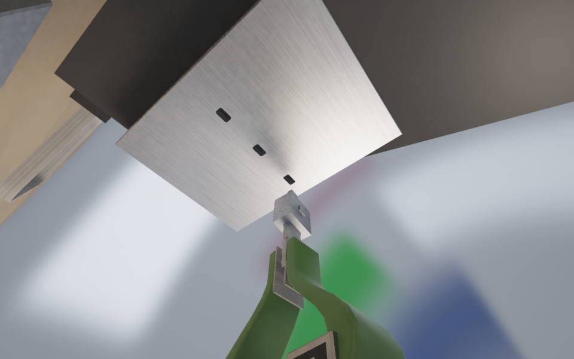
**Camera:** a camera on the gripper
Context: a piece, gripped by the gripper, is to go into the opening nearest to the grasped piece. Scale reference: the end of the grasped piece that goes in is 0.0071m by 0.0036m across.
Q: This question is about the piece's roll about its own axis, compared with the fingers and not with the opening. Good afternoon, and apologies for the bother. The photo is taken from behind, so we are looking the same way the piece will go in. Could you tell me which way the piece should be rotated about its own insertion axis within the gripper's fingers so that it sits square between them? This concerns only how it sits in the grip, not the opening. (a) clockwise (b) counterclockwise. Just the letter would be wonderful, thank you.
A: b
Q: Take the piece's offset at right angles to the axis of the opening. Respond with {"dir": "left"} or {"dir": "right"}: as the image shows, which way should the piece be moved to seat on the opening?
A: {"dir": "left"}
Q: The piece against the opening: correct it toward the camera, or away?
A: toward the camera
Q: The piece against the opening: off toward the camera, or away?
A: away
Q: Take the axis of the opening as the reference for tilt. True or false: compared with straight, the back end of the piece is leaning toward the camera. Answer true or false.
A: true
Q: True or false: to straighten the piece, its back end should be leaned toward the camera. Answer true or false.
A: false
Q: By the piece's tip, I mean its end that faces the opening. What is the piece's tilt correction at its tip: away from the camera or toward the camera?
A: The tip needs 7° toward the camera.
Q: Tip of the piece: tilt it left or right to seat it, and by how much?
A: Left by 2°
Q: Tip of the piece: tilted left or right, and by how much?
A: Right by 2°
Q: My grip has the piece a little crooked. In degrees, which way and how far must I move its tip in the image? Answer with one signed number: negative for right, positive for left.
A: 2°
